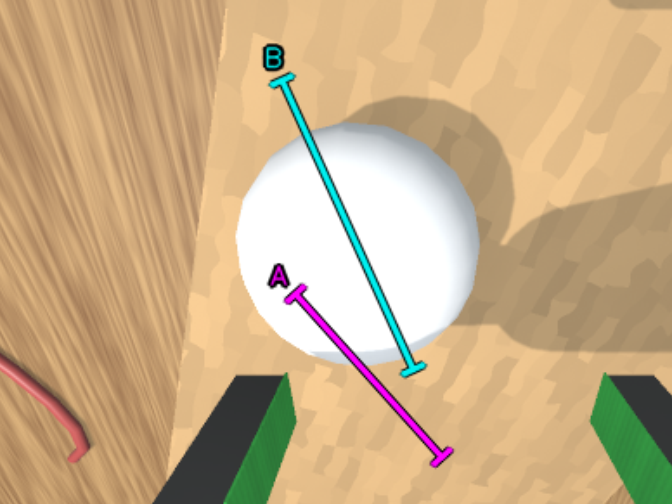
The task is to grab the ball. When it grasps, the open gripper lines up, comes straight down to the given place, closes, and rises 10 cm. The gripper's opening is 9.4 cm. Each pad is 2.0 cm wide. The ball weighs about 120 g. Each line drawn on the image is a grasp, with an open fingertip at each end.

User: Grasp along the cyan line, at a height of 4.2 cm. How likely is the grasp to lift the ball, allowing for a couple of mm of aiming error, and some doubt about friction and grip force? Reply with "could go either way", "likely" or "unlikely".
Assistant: likely
